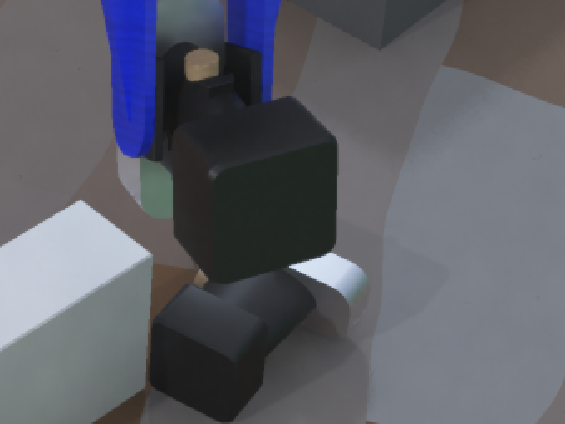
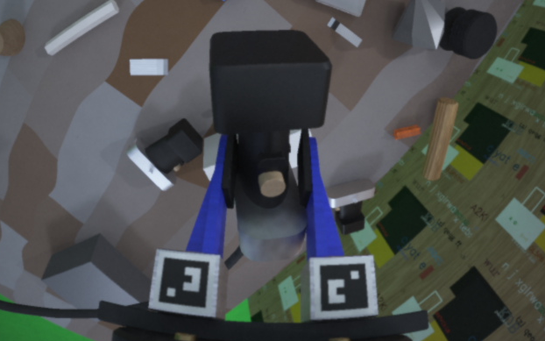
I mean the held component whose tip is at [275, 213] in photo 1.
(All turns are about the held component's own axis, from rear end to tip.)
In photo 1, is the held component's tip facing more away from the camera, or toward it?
Toward
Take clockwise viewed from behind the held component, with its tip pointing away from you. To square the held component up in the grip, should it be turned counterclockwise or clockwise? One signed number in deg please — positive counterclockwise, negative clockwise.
+11
